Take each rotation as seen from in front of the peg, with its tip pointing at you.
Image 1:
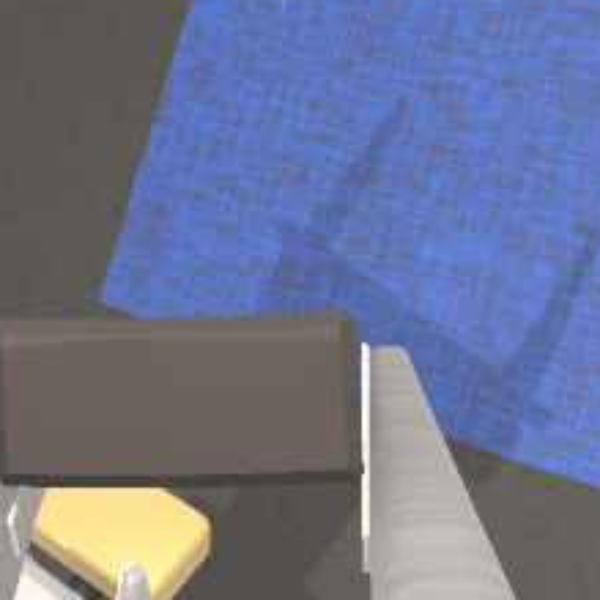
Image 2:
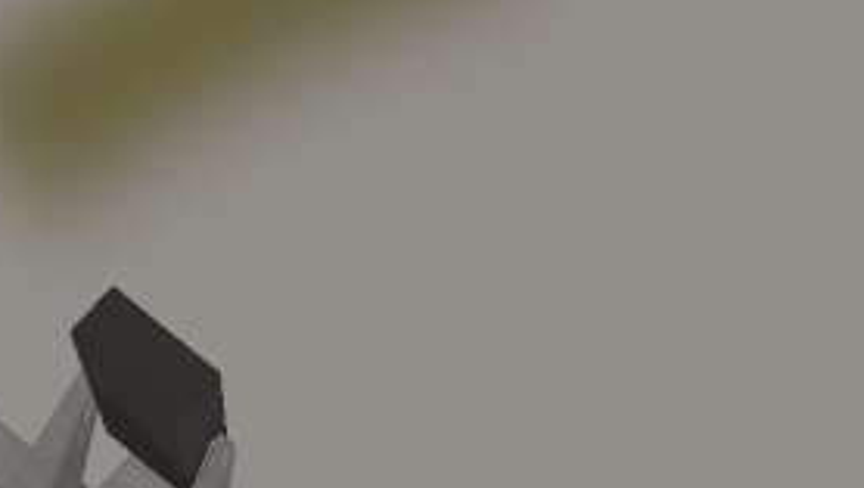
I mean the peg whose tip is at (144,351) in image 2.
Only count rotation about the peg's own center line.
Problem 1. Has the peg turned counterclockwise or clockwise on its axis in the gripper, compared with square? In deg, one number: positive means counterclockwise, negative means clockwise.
-3
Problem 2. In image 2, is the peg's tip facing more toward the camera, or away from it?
toward
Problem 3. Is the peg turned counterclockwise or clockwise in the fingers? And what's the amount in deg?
clockwise, 3 deg
